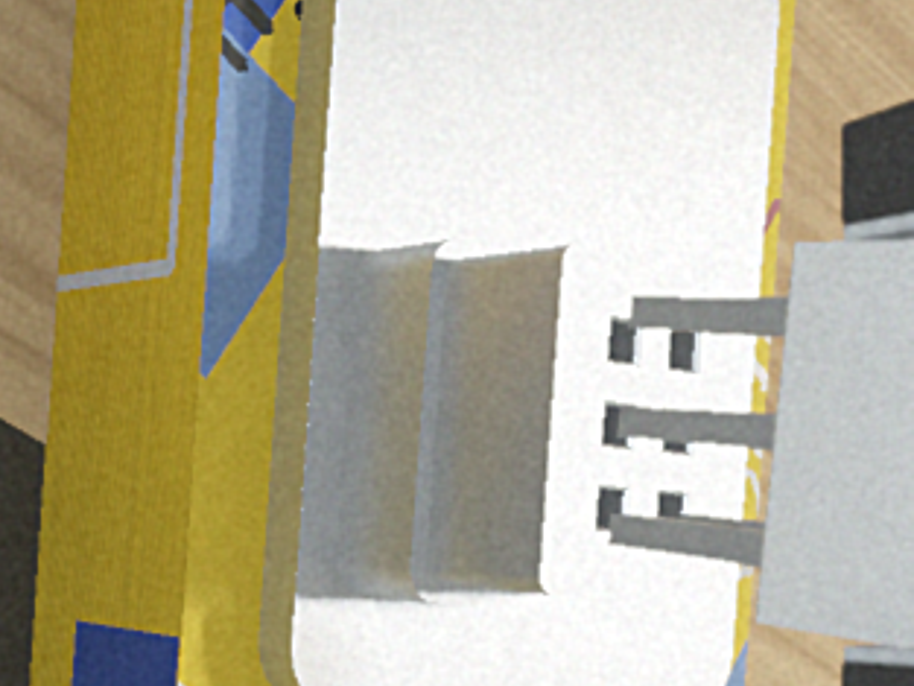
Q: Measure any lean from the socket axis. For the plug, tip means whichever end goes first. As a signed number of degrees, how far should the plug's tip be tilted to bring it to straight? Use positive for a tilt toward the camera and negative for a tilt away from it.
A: -4°

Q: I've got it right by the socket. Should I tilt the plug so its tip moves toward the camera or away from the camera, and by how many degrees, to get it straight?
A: Tip away from the camera, 4°

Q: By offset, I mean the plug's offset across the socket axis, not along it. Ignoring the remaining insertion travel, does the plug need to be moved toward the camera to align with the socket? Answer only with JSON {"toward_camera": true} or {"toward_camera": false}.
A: {"toward_camera": false}

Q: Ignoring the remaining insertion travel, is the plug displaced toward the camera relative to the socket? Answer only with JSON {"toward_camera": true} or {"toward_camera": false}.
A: {"toward_camera": true}

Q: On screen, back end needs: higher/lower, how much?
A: Higher, 4°

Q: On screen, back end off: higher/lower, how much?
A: Lower, 4°

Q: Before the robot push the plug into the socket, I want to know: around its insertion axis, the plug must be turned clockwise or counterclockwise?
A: Clockwise

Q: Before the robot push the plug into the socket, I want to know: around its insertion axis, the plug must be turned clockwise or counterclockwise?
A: Clockwise
